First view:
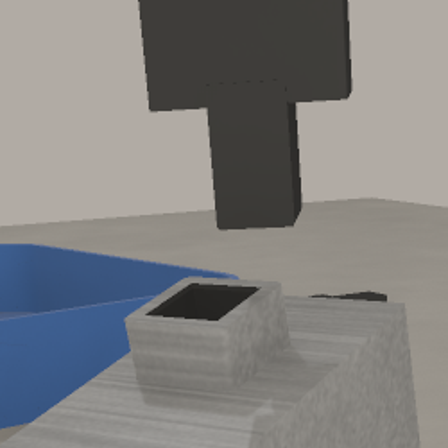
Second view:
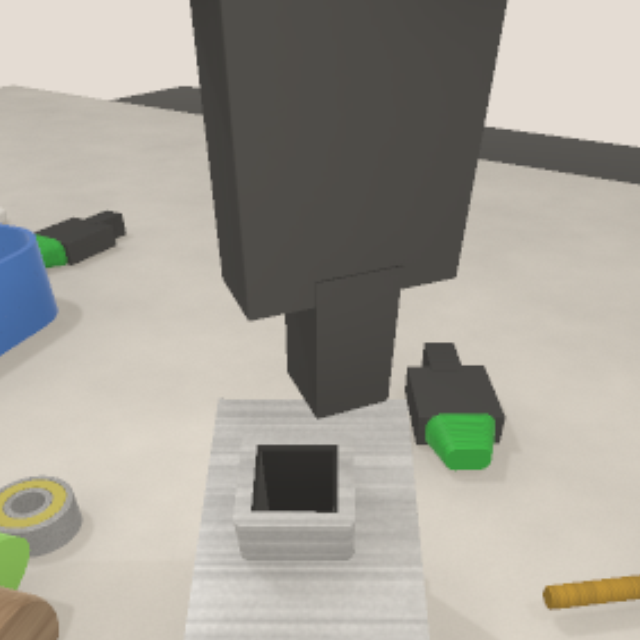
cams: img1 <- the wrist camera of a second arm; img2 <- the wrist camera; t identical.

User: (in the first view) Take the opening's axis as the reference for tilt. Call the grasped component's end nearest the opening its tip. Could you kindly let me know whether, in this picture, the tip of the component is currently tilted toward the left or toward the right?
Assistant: The tip is tilted toward the left.

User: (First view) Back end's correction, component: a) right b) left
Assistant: b

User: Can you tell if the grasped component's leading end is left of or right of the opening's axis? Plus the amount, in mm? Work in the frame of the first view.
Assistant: Right, 9.5 mm

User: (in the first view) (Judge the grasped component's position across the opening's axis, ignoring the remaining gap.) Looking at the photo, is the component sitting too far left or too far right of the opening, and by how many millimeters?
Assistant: Too far right, 9.5 mm

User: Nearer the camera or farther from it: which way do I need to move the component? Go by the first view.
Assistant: Nearer the camera.

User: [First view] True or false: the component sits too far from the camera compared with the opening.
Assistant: True

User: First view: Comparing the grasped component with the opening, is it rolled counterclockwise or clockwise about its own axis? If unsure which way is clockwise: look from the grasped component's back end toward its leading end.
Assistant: Counterclockwise

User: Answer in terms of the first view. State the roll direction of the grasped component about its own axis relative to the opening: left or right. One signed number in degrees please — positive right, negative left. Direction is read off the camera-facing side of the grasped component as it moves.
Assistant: 23

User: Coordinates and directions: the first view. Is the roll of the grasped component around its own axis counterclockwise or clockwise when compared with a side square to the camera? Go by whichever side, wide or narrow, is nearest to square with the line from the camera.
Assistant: Clockwise
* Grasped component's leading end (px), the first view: (260, 220)
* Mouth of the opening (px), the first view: (203, 301)
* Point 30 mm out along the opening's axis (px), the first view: (164, 82)
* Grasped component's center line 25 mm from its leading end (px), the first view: (247, 31)
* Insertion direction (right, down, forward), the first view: [0.16, 0.90, 0.41]
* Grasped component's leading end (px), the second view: (336, 388)
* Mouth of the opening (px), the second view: (296, 477)
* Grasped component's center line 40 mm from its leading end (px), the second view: (349, 21)
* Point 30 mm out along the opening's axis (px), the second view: (283, 295)
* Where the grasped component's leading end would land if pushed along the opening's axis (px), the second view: (335, 431)
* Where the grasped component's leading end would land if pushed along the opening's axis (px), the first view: (270, 280)
